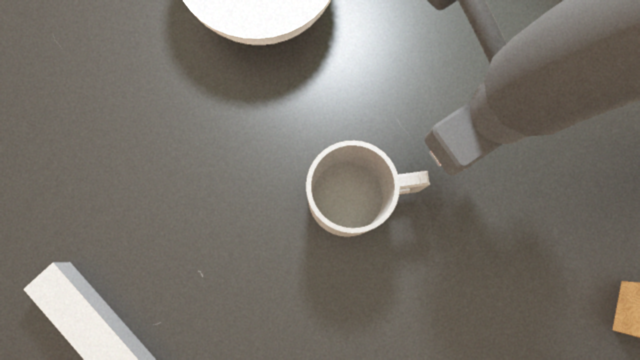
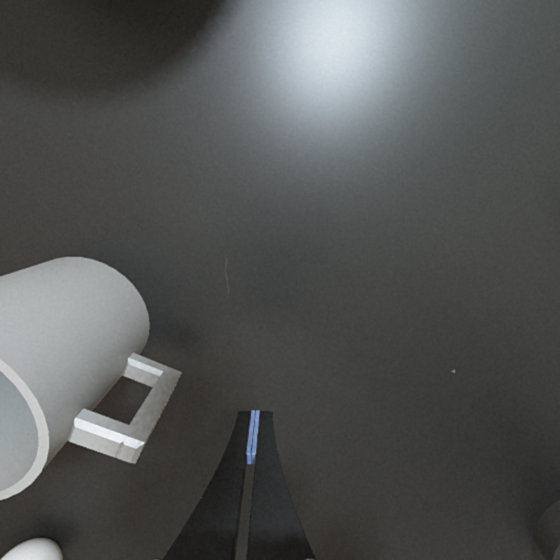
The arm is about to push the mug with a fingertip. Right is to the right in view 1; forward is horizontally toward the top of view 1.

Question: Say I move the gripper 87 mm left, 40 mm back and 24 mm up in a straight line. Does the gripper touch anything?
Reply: Yes.
